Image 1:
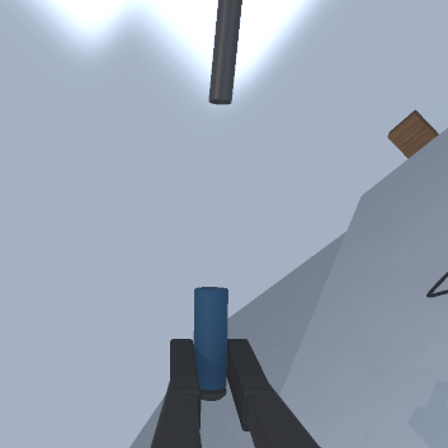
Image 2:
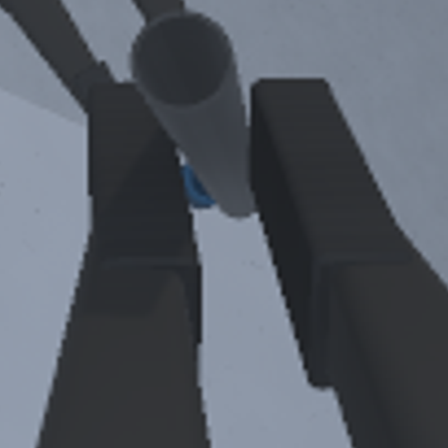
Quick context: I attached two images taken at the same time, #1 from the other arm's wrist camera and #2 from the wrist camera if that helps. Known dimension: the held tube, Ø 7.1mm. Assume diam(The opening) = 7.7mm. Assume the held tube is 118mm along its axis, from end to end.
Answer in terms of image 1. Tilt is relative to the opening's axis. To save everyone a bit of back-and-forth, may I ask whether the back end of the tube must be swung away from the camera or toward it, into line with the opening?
Away
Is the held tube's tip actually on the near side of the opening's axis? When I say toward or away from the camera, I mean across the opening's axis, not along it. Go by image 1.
no
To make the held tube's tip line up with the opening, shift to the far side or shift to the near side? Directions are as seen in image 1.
near side
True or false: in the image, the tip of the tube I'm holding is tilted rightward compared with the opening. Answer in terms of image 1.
False
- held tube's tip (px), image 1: [220, 102]
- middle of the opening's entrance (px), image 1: [211, 288]
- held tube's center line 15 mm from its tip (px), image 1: [225, 47]
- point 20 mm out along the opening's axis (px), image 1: [212, 222]
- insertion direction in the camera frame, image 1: [0.00, 0.99, 0.14]
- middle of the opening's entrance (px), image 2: [211, 176]
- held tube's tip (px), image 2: [238, 194]
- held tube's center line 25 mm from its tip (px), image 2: [232, 179]
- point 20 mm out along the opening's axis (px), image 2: [219, 171]
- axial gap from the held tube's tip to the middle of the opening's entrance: 56.3 mm
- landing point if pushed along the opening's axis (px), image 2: [212, 205]
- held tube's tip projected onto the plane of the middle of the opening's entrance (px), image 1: [217, 287]
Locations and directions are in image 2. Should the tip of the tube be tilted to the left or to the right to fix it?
The tip should be tilted to the left.
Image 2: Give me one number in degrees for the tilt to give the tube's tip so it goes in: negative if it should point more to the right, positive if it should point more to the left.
+7°
